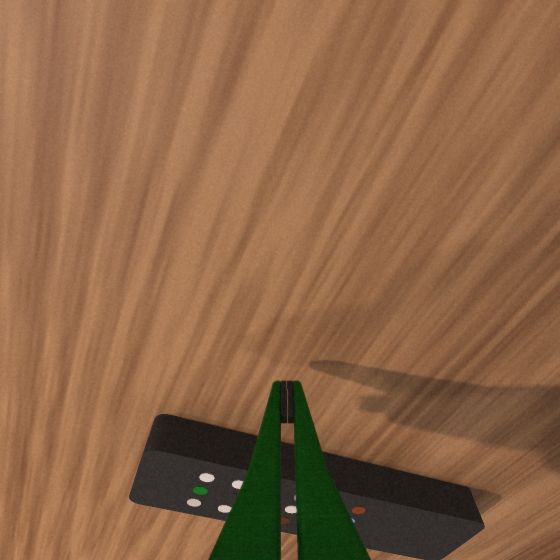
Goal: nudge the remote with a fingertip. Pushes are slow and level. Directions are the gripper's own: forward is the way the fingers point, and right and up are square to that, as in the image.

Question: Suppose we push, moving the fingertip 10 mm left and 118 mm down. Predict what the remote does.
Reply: It slides, and turns counterclockwise by about 35° (seen from above).

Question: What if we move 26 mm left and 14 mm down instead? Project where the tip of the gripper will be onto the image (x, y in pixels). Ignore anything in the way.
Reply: (223, 408)
